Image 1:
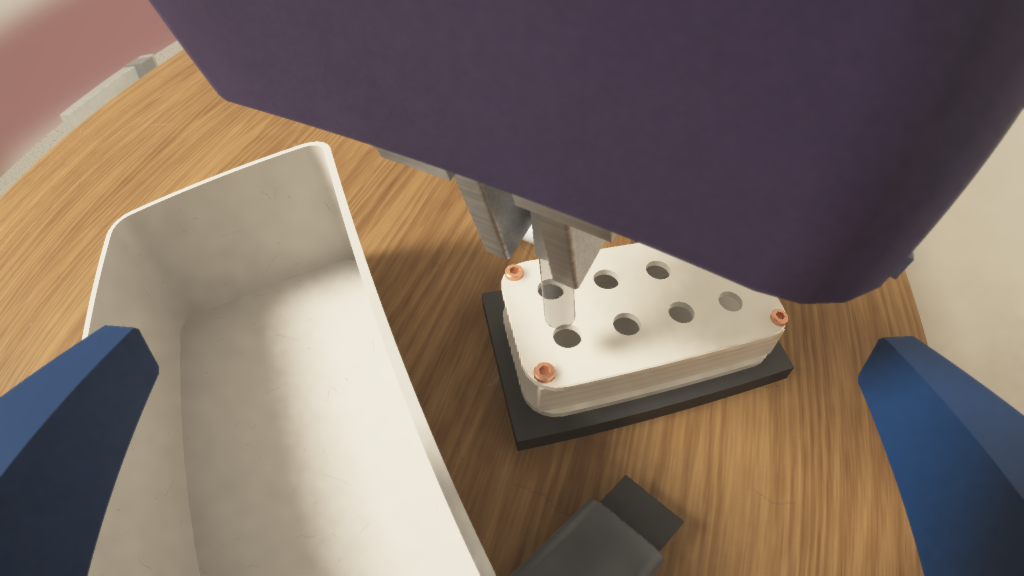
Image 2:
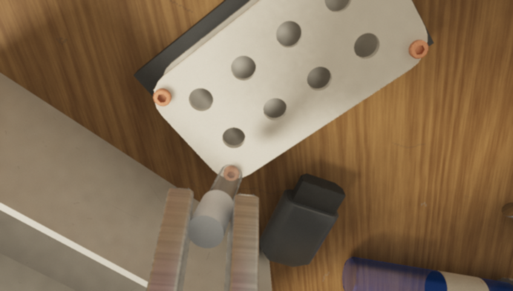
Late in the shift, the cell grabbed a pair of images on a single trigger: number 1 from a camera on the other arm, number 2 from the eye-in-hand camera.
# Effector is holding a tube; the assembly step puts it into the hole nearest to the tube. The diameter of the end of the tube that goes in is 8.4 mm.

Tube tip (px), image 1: (560, 319)
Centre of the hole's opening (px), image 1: (567, 335)
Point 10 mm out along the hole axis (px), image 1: (569, 315)
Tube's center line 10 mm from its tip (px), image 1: (558, 290)
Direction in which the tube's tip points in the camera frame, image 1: [0.10, 0.79, 0.61]
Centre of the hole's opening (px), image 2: (233, 138)
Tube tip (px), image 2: (231, 174)
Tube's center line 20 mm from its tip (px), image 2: (219, 200)
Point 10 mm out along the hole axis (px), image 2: (233, 150)
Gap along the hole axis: 15.7 mm
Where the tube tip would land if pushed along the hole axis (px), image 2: (232, 153)
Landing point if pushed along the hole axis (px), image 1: (557, 351)
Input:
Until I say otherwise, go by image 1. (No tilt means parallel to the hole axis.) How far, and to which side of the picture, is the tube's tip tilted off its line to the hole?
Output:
7° to the right
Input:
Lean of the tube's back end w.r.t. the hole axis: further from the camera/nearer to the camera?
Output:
Further
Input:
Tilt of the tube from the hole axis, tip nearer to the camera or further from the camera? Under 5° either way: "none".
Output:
Nearer
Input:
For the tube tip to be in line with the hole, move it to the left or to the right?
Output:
Right
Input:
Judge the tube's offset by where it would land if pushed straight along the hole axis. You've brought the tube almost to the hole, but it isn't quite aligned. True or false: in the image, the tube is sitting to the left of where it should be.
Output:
True
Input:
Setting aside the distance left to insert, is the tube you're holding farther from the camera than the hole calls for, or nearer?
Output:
Nearer
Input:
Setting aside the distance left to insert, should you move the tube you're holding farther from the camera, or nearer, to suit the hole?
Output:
Farther
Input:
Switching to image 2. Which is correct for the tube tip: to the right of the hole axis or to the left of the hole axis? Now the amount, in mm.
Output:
0.4 mm left
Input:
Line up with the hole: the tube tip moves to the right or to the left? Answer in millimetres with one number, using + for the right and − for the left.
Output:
0.4
